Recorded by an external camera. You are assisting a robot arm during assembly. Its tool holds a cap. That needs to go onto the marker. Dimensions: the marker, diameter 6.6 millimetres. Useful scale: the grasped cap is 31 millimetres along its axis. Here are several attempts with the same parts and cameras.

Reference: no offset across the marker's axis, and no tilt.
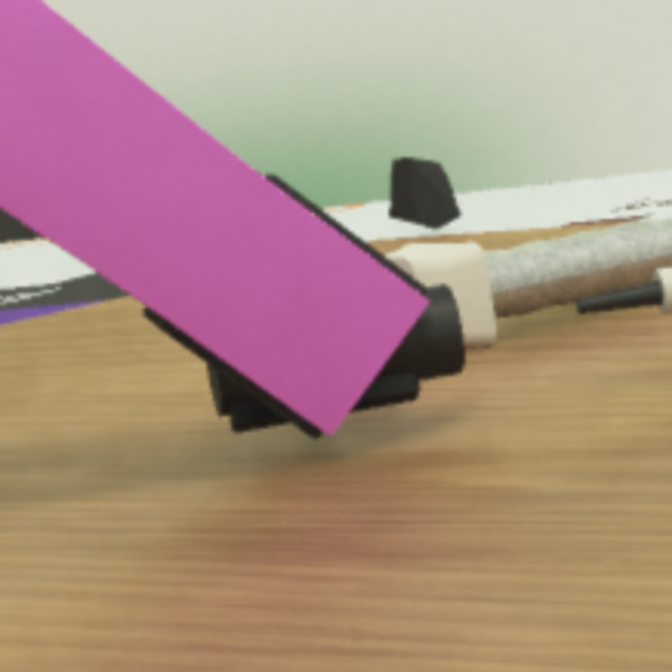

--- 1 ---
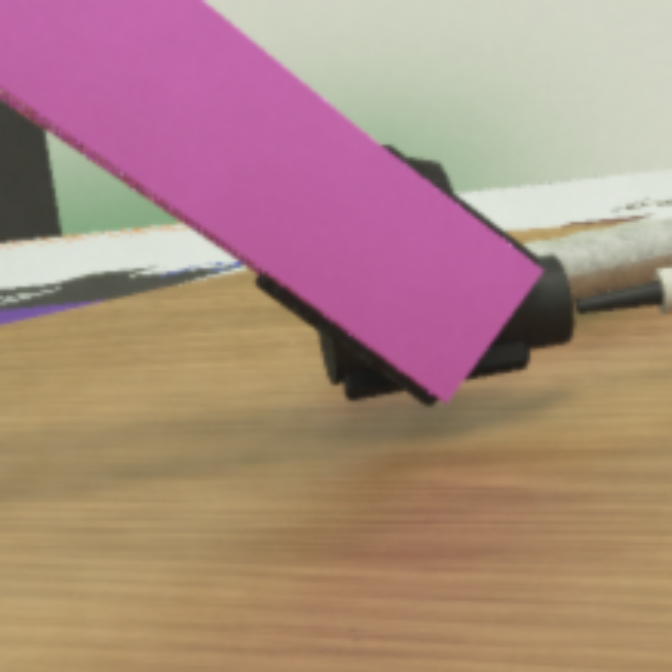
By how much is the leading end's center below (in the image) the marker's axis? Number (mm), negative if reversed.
-1
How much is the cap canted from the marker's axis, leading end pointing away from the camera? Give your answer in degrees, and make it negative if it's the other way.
0

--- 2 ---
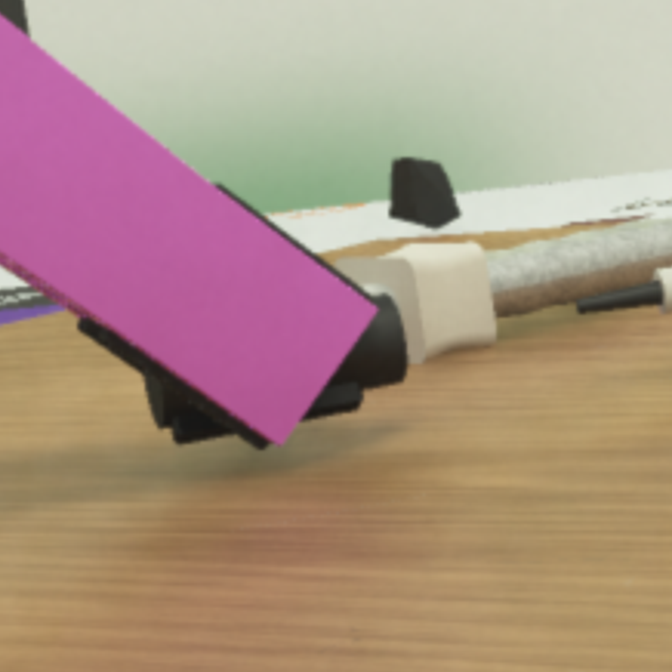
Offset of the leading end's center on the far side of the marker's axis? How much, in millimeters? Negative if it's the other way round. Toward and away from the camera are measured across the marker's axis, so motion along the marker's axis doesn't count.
0
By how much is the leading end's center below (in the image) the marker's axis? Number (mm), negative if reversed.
0
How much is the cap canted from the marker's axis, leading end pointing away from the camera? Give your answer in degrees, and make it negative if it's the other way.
5

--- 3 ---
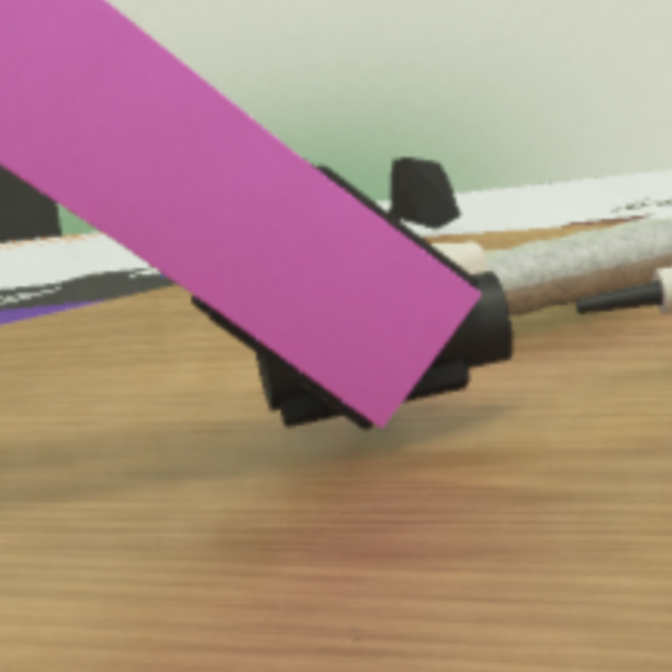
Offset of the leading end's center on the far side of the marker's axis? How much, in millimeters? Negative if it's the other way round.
-2
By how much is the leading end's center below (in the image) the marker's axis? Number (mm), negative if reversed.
-1
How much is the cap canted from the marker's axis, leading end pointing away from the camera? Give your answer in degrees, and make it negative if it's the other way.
-2
